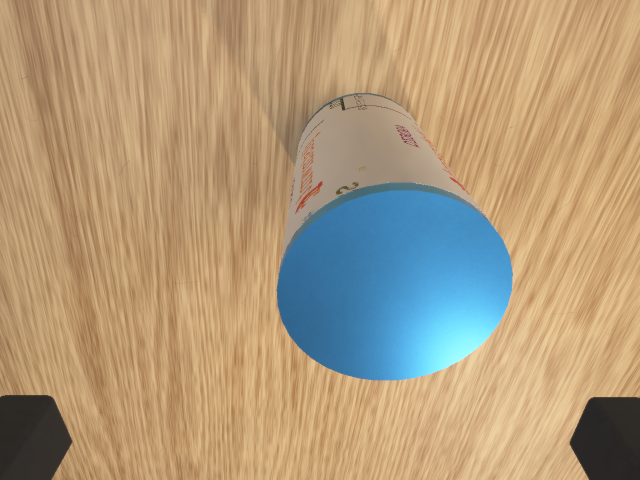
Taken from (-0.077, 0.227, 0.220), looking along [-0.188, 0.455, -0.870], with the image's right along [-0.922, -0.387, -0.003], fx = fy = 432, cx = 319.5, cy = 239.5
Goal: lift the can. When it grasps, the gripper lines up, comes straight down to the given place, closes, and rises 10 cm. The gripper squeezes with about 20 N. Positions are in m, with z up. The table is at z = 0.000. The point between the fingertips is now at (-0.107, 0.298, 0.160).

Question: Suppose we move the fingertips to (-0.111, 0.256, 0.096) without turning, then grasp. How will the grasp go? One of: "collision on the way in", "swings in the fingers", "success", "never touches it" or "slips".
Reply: slips

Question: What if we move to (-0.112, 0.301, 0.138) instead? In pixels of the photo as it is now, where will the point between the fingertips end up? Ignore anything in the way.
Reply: (337, 356)

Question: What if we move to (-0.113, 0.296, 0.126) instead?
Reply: (344, 314)

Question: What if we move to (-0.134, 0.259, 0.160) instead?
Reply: (547, 324)
